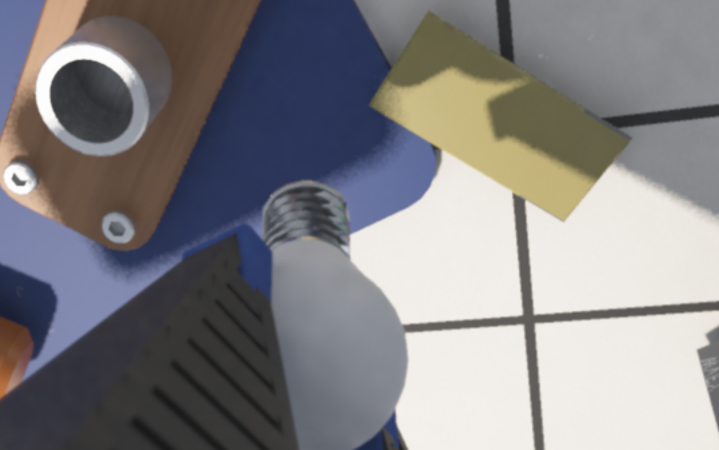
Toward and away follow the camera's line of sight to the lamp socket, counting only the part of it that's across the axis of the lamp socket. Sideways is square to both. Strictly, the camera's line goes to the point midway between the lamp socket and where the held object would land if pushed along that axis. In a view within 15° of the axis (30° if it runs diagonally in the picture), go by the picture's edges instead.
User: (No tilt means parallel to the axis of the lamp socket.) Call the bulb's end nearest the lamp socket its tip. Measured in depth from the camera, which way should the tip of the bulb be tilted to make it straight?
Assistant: Away from the camera
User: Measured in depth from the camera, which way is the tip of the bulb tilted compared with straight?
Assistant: Toward the camera
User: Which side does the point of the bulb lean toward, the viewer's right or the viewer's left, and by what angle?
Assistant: The viewer's left, 15°
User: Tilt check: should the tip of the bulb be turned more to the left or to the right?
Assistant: right
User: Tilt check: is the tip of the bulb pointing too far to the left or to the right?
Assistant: left
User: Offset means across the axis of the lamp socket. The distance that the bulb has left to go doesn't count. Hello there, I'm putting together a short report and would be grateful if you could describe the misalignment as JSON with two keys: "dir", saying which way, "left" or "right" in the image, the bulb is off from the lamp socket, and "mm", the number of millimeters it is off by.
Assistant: {"dir": "right", "mm": 33.1}
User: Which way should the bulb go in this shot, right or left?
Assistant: It should go left.
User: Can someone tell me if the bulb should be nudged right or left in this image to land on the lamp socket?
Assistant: It should be nudged left.
